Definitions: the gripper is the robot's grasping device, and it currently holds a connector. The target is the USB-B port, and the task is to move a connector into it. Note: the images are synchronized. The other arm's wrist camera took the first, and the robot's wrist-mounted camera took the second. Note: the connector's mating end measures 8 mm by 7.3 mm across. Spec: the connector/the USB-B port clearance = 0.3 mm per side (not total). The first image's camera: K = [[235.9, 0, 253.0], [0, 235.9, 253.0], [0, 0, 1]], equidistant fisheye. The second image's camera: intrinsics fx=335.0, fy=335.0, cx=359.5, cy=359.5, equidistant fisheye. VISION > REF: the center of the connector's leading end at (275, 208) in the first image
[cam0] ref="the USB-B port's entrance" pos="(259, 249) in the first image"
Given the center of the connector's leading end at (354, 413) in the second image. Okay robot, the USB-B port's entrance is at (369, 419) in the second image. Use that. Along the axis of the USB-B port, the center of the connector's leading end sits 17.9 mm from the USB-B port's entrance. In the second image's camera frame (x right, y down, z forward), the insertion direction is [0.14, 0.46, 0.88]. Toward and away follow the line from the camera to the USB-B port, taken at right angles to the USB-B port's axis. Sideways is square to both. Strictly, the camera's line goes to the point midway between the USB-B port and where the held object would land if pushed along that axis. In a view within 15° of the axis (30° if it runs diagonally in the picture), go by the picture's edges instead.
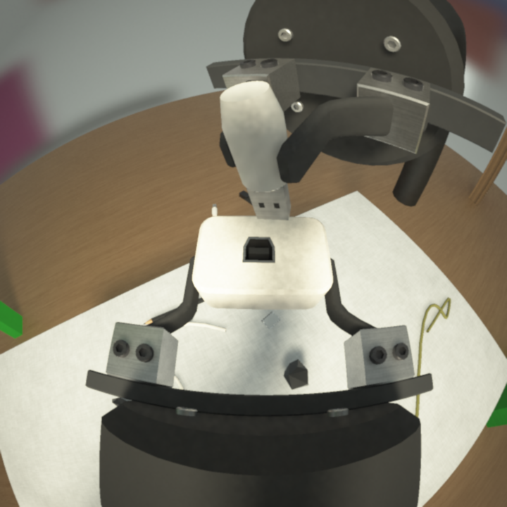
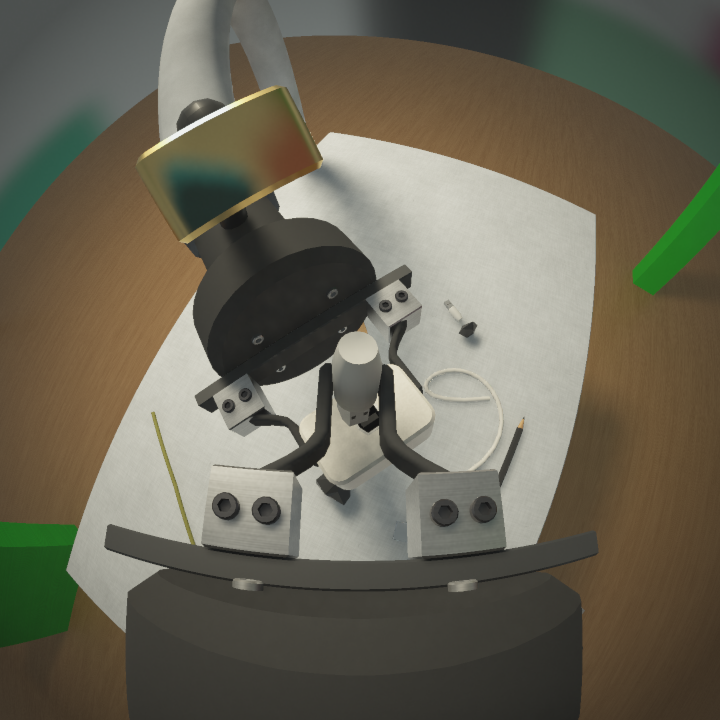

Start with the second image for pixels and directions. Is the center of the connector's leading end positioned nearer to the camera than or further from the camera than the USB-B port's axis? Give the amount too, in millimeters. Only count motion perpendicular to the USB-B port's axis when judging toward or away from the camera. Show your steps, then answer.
The second image: tip at (354, 413), USB-B port at (369, 419)
The first image: tip at (275, 208), USB-B port at (259, 249)
Let g be the gap along the axis, d the offset away from the second image's camera, and s the offset to the right in the second image
s ≈ -3.6 mm
In the second image it looks 3.2 mm out along the axis: 0.32 g + 0.95 d + 0.05 s = 3.2
In the first image it looks 10.5 mm out along the axis: 0.5 g - 0.85 d + 0.16 s = 10.5
Solving: g = 17.9 mm, d = -2.5 mm
So: Nearer, 2.5 mm

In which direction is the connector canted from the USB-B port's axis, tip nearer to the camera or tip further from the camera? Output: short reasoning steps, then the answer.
Tip at (354, 413)
30 mm back along its center line: (357, 352)
If it were straight, that would be at (332, 367)
The difference has a component of 5.4 px further from the camera
At about 4.1 px/mm, that's 5.4 / 4.1 = 1.3 mm
Its rear end leans asin(1.3 / 30) = 2° that way, so its tip points nearer to the camera
So: Nearer

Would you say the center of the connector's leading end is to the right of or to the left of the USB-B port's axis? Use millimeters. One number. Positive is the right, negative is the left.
-3.6

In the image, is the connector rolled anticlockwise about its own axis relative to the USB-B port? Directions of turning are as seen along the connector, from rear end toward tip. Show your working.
Across its tip, its midline runs from (341, 417) to (366, 408)
Matched to the USB-B port, that would run from (342, 419) to (365, 406)
So it's rolled about 11° clockwise
So: No
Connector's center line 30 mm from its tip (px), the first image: (247, 100)
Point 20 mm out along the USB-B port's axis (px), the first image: (259, 208)
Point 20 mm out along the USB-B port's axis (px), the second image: (361, 398)
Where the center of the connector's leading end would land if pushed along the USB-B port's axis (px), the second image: (362, 429)
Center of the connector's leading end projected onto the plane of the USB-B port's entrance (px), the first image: (271, 244)

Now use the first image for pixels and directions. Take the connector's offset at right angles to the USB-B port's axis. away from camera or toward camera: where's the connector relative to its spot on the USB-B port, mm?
away from camera, 2.0 mm

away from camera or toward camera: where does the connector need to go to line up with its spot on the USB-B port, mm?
toward camera, 2.0 mm
